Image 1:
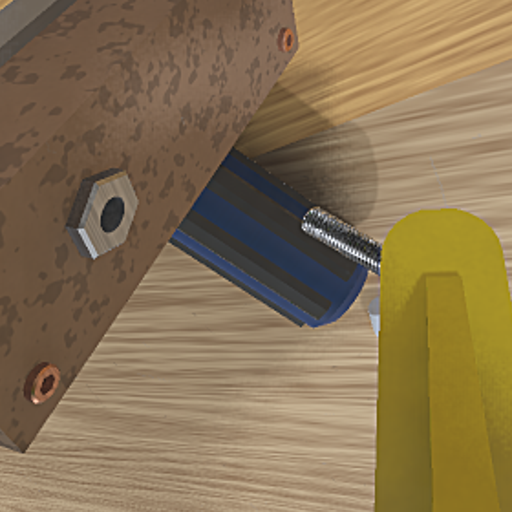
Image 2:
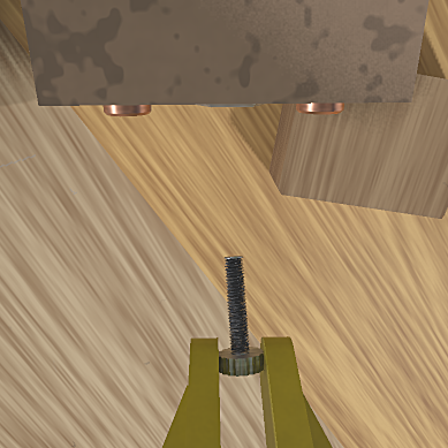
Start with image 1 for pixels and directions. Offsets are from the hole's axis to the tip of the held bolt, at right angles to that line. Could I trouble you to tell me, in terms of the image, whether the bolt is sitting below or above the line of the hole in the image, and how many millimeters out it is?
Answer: Above, 4.3 mm
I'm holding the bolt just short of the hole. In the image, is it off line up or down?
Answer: up
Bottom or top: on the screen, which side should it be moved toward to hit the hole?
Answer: bottom
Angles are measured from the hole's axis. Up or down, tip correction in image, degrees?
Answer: Down 15°
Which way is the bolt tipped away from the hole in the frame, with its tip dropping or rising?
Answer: rising
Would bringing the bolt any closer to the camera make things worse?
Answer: No
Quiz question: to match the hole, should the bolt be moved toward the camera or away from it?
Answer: Toward it
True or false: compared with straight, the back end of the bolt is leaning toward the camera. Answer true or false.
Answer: true
